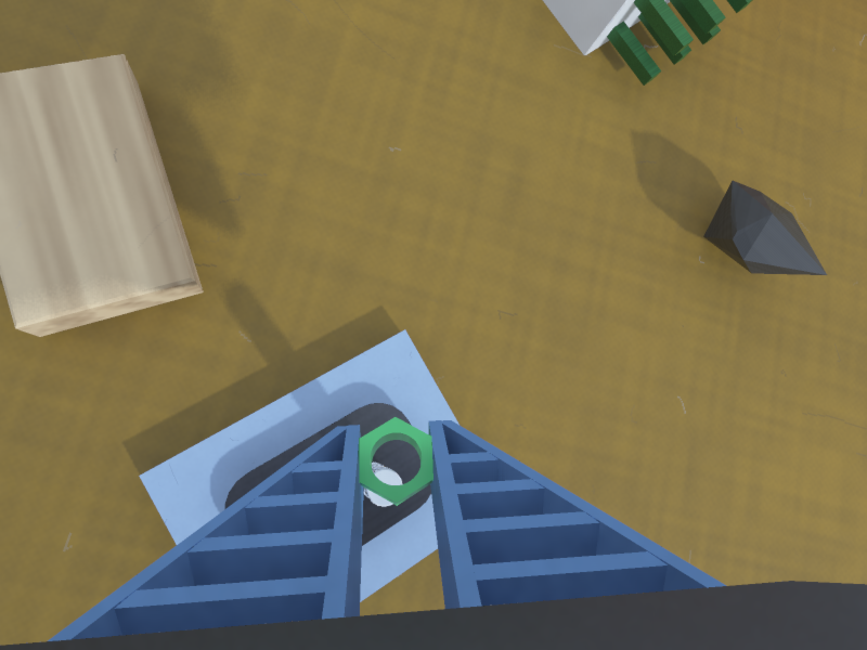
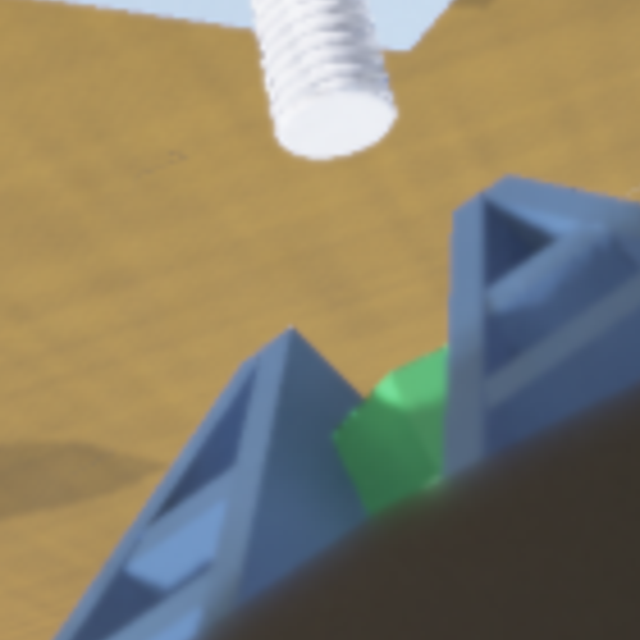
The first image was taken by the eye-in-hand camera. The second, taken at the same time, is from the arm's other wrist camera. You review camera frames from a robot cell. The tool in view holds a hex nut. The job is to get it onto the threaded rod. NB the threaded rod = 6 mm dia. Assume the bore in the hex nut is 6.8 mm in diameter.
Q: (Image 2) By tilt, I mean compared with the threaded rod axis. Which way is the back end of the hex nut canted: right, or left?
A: It's canted right.
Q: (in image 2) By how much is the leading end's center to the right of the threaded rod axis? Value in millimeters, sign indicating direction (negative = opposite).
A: 2.0
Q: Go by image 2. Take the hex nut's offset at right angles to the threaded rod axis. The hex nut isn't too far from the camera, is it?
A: Yes, it is.
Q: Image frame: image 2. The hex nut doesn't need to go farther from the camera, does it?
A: No, it doesn't.
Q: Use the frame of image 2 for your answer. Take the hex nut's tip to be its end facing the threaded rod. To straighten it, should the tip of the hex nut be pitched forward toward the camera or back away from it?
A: The tip should be pitched back away from the camera.
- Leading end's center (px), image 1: (396, 464)
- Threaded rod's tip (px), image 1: (384, 487)
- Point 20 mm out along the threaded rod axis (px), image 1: (408, 504)
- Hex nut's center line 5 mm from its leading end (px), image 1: (396, 458)
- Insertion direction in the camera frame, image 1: [-0.23, 0.17, 0.96]
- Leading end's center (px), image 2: (438, 378)
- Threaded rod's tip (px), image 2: (337, 127)
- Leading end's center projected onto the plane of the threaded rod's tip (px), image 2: (386, 156)
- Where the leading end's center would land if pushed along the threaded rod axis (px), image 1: (383, 459)
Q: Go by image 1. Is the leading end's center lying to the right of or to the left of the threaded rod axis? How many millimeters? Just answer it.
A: Left, 0.2 mm
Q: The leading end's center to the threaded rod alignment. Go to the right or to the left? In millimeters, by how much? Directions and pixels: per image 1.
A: Right, 0.2 mm
